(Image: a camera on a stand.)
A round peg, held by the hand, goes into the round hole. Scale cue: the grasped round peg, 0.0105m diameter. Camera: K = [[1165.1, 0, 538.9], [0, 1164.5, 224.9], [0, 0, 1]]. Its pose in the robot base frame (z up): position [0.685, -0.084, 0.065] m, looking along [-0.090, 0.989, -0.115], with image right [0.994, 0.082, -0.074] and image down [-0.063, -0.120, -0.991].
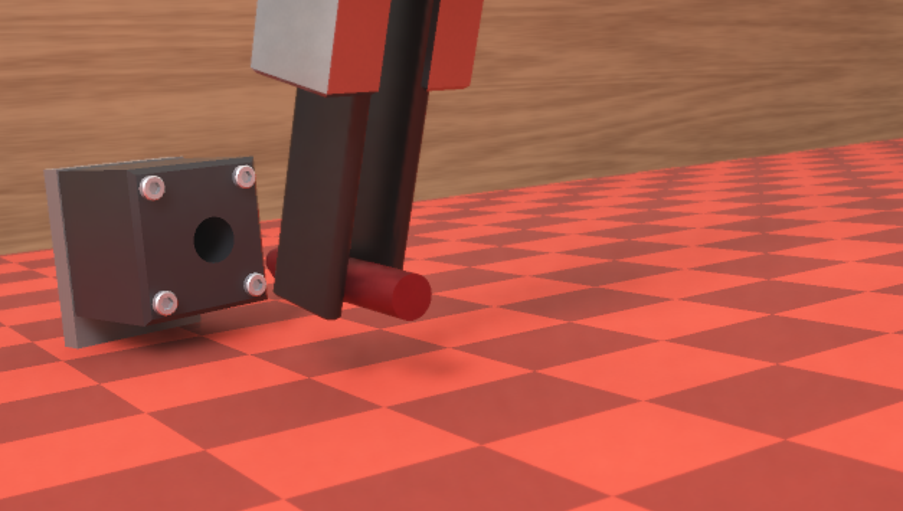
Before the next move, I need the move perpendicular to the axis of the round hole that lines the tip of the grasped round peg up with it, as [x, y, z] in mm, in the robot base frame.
[3.3, 4.4, 3.3]
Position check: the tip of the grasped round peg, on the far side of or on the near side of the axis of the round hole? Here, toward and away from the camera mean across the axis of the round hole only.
Near side
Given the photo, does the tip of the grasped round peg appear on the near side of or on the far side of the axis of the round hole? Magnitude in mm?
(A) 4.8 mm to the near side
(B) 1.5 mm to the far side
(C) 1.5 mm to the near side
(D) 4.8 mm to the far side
A
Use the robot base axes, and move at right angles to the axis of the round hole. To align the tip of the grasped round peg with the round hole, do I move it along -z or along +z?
+z
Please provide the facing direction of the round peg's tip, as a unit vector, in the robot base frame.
[-0.71, 0.70, 0.07]
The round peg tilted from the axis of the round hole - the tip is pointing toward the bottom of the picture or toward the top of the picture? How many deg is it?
6 degrees up
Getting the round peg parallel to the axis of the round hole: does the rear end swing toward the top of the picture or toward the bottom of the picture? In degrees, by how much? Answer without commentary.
6 degrees up
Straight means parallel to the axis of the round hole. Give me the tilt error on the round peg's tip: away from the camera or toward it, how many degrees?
Away from the camera, 6°
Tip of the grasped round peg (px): [276, 260]
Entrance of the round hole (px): [214, 239]
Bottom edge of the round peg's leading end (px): [274, 271]
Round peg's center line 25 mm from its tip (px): [327, 274]
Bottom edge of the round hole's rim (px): [212, 263]
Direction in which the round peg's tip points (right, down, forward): [-0.66, -0.11, 0.74]
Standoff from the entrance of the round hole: 36.2 mm
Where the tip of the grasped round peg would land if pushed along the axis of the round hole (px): [198, 254]
